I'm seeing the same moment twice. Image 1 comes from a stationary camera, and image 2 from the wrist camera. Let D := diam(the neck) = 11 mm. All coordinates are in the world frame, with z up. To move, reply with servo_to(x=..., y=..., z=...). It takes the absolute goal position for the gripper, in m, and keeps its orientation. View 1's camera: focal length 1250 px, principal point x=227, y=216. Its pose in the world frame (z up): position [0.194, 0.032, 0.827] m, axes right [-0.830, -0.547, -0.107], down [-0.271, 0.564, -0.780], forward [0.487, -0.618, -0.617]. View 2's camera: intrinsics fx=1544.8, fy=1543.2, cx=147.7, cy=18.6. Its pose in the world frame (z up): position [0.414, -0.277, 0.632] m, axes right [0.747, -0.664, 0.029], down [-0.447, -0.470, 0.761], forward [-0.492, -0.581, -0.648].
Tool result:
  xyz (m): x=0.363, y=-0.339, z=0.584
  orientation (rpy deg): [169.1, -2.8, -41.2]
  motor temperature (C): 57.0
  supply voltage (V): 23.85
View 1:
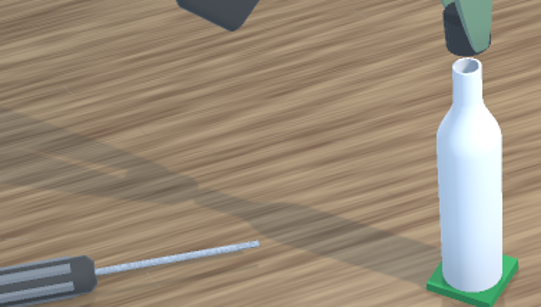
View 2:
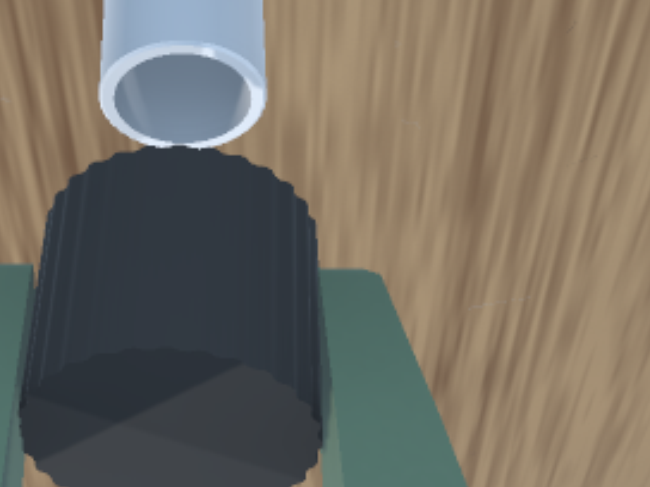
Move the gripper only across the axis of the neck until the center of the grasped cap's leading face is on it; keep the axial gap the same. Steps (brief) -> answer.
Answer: Now at x=0.363, y=-0.339, z=0.584
Move by x=0.001, y=0.001, z=0.000
x: 0.363 + 0.001 = 0.364
y: -0.339 + 0.001 = -0.338
z: 0.584 + 0.000 = 0.584
Final answer: servo_to(x=0.364, y=-0.338, z=0.584)
